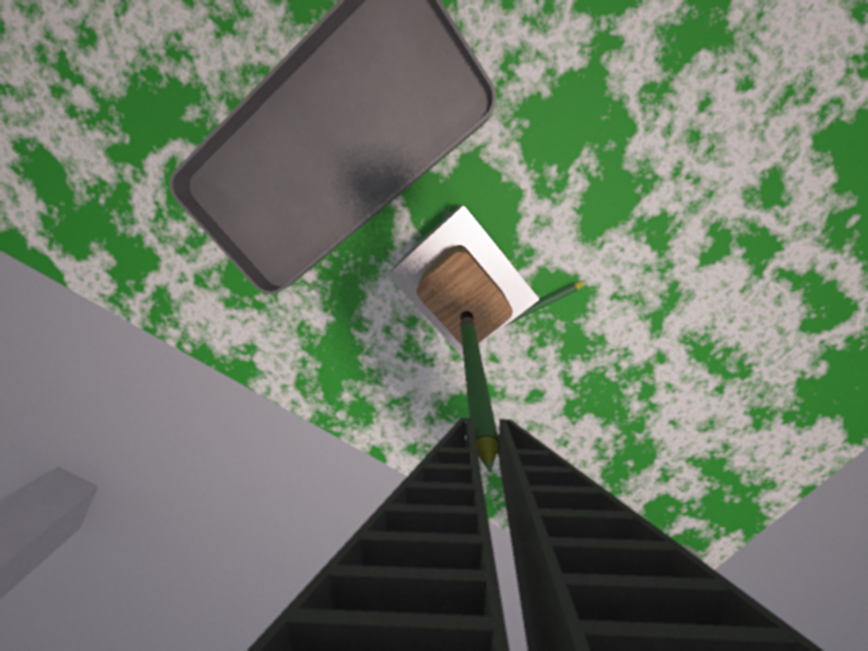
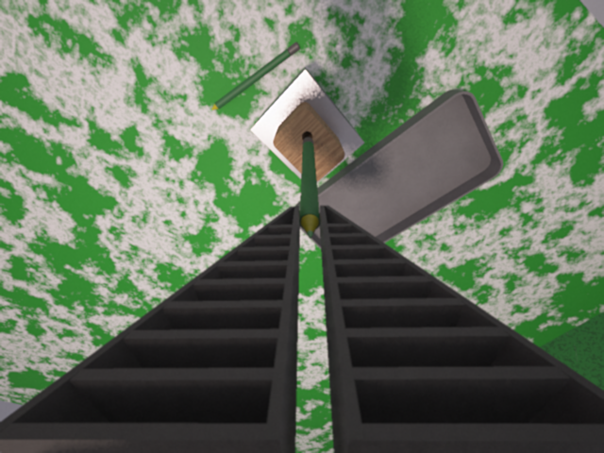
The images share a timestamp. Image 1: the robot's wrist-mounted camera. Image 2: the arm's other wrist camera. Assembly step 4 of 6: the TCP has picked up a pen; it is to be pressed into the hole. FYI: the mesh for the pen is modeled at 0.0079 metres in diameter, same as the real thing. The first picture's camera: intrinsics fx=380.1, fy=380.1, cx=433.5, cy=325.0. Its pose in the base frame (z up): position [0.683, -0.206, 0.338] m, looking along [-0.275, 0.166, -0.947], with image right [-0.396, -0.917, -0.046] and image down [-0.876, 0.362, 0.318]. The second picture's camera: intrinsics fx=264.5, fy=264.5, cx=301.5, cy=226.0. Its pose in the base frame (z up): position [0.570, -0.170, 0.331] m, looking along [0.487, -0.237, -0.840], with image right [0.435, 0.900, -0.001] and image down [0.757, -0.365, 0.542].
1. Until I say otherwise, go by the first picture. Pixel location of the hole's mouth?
[466, 317]

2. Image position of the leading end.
[466, 323]

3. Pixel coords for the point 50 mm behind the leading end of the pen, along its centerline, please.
[472, 360]

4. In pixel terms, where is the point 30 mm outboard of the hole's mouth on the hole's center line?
[468, 334]

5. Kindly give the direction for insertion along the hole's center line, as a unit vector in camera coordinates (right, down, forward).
[0.05, -0.32, 0.95]

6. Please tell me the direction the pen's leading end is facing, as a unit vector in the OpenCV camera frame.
[0.03, -0.32, 0.95]

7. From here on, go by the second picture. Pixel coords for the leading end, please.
[308, 142]

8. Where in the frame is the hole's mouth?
[307, 136]

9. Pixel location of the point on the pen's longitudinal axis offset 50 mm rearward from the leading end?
[308, 166]

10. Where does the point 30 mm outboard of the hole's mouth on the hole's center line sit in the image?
[308, 148]

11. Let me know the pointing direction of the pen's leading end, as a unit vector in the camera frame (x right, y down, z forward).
[0.01, -0.54, 0.84]

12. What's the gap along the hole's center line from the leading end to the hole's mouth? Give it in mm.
Unclear from this far: roughly 0 to 20 mm. A closer look would help.

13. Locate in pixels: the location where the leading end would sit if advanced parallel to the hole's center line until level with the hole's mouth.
[307, 137]

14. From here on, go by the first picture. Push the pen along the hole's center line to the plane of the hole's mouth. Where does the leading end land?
[466, 316]

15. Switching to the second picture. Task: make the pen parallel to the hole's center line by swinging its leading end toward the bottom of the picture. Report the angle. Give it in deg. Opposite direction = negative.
0

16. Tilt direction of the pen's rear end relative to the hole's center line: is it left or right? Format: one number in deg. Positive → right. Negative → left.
-1

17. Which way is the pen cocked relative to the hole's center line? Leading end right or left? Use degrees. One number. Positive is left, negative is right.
-1
